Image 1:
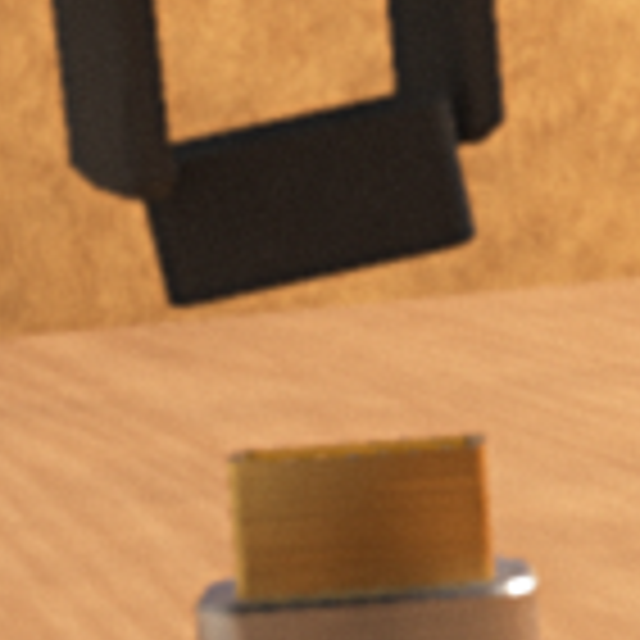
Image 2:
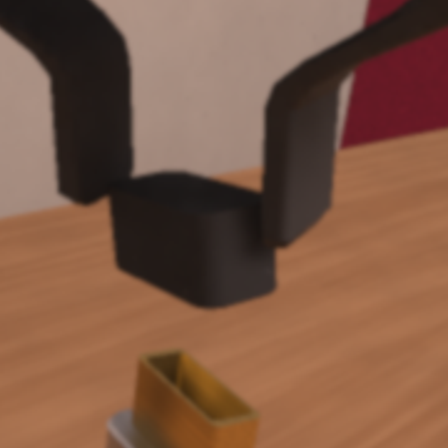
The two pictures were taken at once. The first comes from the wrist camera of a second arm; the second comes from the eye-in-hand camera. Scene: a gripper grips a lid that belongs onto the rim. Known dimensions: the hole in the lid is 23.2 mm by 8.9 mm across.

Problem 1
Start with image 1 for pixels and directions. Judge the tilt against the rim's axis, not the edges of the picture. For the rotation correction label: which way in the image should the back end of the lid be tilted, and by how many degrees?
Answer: Right, 9°
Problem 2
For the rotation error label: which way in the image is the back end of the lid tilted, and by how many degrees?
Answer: Left, 9°
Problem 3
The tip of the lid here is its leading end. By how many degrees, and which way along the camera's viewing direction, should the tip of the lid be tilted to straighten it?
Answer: 8° toward the camera
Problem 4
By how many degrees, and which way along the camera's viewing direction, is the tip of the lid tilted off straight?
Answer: 8° away from the camera
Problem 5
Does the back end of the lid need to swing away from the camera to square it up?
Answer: Yes
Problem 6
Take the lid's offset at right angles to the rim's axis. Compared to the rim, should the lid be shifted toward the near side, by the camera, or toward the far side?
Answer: Toward the far side, 2 mm.
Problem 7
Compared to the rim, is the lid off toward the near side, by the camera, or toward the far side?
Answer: Toward the near side, 2 mm.
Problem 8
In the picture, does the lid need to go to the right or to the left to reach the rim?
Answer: It needs to go to the right.
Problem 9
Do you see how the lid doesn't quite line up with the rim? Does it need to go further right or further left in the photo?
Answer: It needs to go further right.
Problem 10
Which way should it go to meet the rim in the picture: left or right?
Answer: Right
